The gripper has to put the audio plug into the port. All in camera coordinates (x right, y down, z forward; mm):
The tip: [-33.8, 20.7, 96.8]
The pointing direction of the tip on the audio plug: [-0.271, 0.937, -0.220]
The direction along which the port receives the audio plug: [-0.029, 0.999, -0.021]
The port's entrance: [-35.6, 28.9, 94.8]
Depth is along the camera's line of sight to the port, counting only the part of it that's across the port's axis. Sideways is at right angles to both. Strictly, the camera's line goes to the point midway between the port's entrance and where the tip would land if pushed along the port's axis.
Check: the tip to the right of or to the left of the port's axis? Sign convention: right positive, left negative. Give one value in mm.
+2.0
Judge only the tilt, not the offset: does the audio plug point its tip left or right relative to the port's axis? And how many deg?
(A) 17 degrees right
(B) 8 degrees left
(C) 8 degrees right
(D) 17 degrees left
D
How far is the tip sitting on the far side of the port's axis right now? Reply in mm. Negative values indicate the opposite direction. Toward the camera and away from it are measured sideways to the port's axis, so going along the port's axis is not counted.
+1.2
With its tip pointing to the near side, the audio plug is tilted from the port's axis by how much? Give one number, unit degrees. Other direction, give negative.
+6
